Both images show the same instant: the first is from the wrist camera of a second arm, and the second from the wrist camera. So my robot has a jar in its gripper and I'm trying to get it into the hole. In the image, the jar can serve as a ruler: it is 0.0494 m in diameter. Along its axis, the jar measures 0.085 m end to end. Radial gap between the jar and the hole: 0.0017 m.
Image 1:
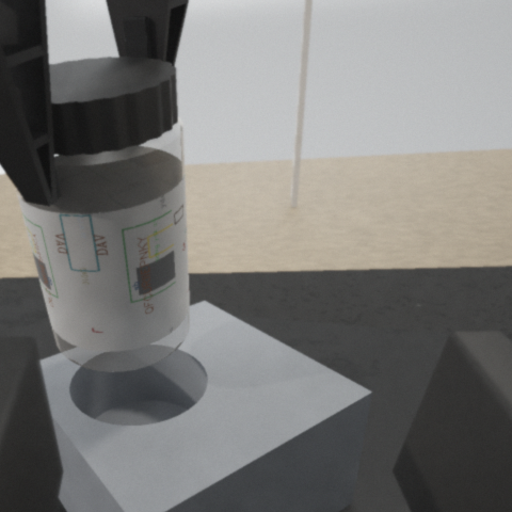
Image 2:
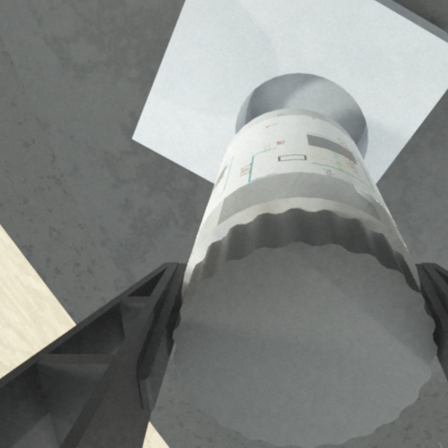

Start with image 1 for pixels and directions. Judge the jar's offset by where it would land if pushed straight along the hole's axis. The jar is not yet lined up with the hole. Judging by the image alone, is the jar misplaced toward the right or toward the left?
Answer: Toward the left
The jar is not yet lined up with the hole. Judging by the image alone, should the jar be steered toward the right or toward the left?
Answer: Toward the right
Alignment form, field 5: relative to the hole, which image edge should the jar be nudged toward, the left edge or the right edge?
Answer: Right edge
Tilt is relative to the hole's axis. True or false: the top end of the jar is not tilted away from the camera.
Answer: True
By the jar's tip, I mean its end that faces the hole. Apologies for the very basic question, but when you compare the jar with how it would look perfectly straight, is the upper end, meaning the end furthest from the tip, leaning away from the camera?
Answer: No
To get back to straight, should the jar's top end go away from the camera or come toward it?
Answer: Away
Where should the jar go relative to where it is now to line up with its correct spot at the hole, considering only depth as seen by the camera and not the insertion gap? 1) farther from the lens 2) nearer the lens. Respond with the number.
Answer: 2
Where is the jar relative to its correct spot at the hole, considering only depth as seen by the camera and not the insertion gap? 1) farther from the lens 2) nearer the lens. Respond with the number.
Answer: 1
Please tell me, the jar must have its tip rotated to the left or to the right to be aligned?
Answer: To the left.
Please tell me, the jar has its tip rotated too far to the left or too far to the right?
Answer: Too far to the right.
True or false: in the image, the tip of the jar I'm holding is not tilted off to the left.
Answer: True
